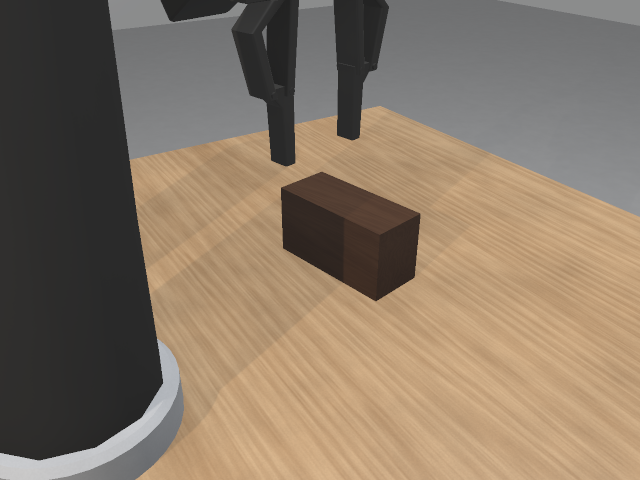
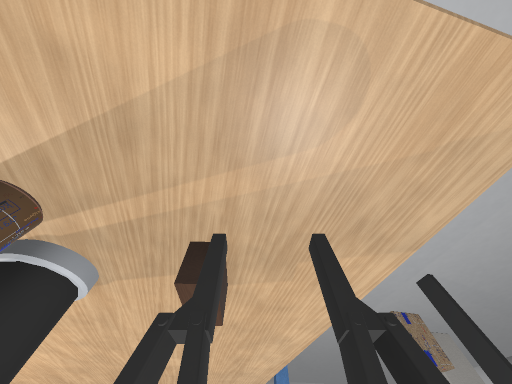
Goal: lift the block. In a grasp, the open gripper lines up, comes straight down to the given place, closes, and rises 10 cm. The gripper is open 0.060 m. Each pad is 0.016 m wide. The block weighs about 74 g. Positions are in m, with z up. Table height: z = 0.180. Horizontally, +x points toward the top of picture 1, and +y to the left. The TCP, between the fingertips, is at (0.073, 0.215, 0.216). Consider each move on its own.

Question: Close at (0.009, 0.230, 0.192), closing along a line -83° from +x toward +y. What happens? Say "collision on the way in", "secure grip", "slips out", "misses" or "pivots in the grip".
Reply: slips out

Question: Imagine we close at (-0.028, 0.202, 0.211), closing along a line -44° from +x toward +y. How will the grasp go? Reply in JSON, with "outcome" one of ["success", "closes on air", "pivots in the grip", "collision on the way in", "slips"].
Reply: {"outcome": "success"}

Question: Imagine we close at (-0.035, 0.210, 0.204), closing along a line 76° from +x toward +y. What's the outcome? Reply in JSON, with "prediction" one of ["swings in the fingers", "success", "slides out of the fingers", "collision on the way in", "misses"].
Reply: {"prediction": "collision on the way in"}

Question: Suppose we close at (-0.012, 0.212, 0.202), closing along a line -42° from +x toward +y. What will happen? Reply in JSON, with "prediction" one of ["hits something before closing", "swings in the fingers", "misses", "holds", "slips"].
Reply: {"prediction": "holds"}

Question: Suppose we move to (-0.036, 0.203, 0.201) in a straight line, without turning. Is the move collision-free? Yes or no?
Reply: No

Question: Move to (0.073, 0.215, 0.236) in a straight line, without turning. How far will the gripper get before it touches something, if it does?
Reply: All the way

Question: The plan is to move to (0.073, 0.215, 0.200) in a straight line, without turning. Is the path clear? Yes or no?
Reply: Yes

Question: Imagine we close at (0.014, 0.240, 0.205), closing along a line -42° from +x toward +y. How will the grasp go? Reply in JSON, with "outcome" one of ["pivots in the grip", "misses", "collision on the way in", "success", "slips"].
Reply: {"outcome": "misses"}

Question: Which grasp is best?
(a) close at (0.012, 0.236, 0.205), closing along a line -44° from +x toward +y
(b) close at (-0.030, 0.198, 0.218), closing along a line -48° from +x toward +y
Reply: (b)

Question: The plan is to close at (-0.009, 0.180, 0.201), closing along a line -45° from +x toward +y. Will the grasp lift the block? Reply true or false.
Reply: false

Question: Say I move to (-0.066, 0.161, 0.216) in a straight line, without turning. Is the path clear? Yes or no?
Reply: No

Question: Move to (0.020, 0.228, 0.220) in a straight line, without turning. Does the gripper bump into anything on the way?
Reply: No
